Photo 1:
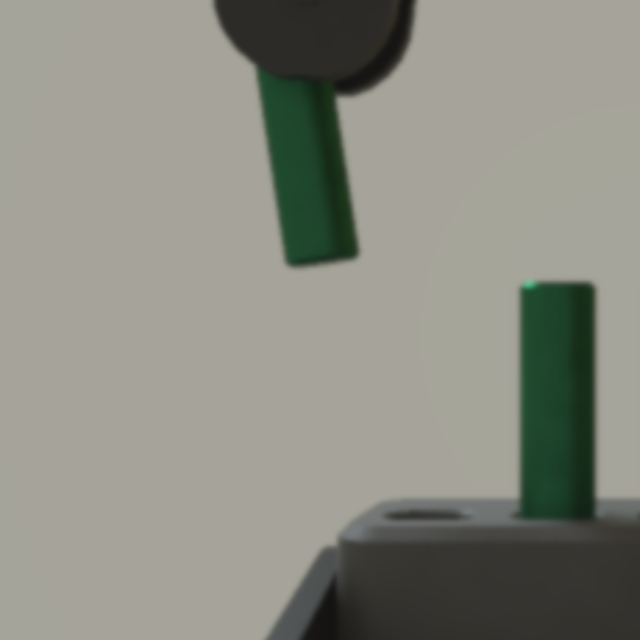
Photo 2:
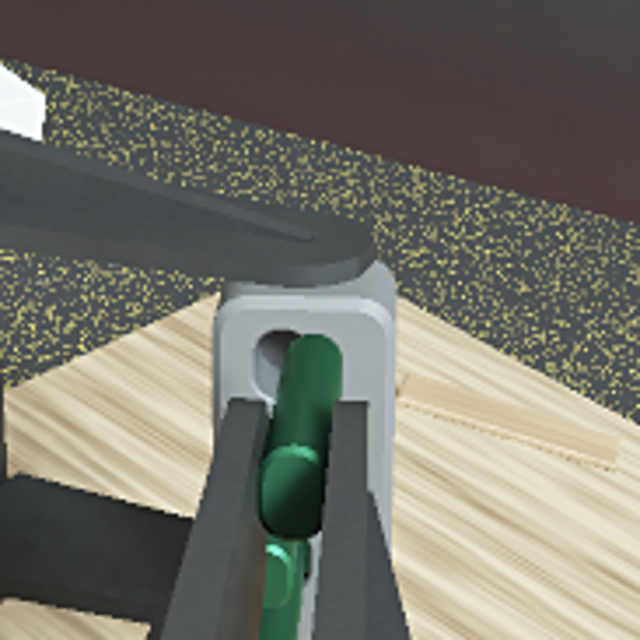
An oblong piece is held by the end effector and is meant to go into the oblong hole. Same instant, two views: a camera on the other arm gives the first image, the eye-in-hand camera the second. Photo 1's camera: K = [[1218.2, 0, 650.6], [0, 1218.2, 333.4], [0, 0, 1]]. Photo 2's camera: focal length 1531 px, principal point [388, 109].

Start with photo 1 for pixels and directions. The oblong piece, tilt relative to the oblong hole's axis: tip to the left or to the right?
Right
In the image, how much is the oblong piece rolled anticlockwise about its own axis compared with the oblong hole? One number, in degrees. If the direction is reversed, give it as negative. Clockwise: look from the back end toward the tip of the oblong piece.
0
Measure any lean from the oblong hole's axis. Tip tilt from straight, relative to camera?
2° toward the camera.
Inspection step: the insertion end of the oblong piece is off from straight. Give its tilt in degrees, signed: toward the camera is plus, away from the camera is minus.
2°
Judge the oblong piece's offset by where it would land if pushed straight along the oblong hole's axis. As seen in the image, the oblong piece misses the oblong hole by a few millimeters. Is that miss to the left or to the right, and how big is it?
To the left, 12.2 mm
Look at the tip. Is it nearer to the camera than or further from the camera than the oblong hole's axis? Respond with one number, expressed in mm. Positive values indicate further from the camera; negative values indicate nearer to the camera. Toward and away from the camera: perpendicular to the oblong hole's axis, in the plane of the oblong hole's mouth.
8.6
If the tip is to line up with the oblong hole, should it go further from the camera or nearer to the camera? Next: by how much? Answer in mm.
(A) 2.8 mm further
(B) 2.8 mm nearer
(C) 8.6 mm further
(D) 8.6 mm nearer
D
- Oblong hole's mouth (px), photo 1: [430, 514]
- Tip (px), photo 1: [323, 263]
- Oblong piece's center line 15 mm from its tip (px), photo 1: [304, 139]
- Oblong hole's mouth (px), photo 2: [282, 367]
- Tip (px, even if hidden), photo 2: [313, 370]
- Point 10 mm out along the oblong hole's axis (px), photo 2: [276, 402]
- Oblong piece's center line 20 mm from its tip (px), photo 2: [303, 432]
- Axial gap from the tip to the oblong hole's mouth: 29.1 mm
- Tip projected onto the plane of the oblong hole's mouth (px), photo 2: [326, 270]
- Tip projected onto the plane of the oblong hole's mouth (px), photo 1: [323, 507]
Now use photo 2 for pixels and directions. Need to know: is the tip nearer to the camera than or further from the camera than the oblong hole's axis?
Nearer
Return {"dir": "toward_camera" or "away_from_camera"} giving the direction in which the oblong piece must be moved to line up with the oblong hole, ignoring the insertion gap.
{"dir": "away_from_camera"}
